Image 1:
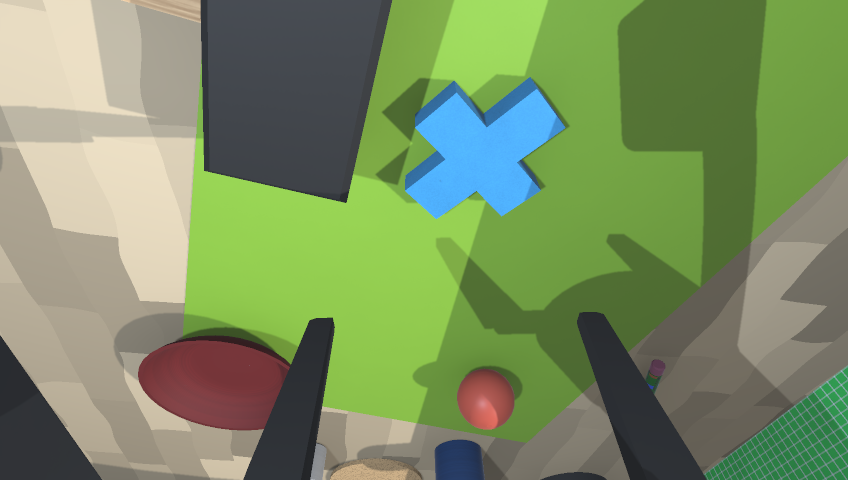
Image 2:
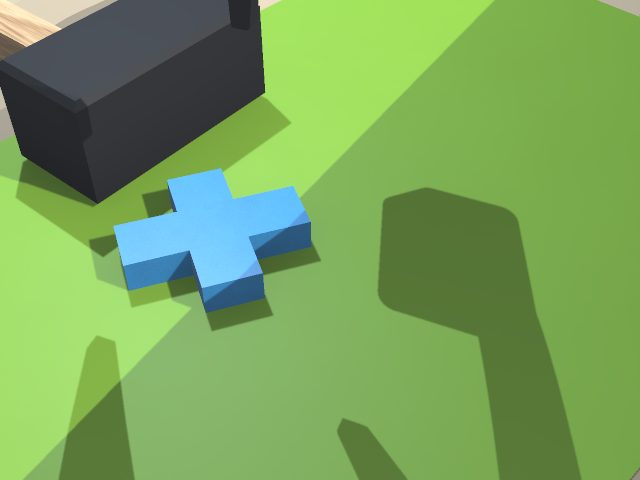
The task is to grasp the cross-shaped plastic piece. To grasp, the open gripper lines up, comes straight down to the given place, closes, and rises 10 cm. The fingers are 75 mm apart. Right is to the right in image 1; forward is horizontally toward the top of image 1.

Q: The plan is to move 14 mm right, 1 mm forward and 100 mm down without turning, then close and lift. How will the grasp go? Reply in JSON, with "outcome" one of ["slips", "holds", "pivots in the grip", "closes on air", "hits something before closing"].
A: {"outcome": "holds"}
